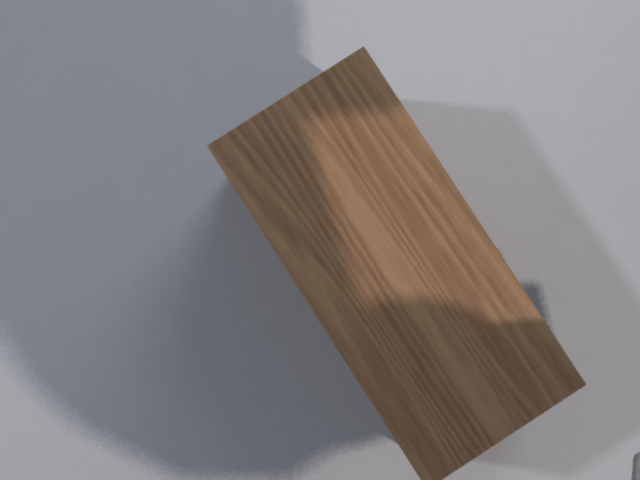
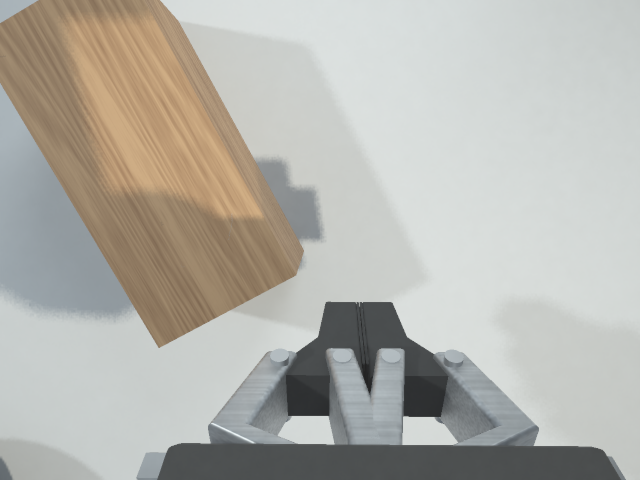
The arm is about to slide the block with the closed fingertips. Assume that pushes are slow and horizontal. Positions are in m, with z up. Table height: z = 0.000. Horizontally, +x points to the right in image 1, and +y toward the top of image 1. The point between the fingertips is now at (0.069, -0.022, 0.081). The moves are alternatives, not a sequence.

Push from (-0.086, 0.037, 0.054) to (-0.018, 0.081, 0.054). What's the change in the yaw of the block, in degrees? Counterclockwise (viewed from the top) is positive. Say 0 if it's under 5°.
-43

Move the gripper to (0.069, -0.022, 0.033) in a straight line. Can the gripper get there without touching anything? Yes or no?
Yes

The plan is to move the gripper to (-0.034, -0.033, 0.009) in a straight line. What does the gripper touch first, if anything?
The block

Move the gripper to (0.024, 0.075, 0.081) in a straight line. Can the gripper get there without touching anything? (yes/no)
yes
